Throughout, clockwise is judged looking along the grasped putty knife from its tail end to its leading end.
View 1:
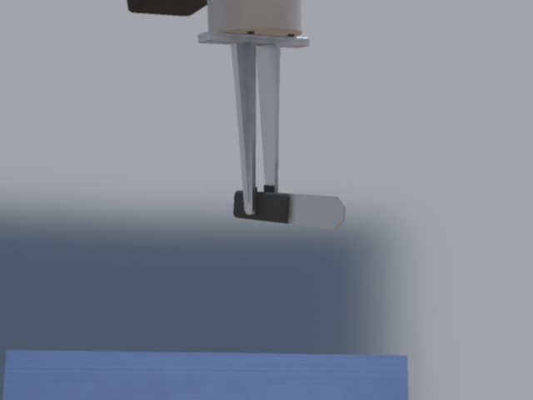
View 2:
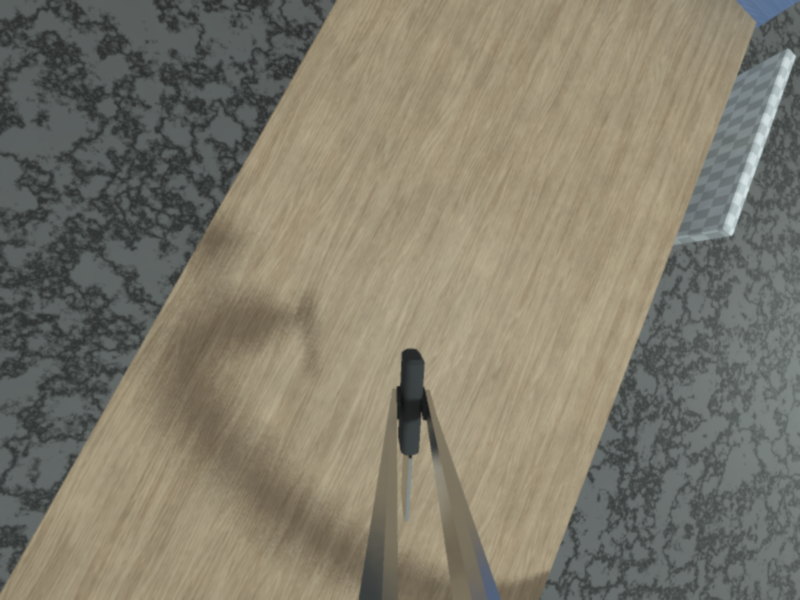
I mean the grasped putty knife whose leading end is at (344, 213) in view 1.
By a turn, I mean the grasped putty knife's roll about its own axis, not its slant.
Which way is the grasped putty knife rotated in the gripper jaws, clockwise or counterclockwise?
Counterclockwise

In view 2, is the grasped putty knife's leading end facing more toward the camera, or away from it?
Away
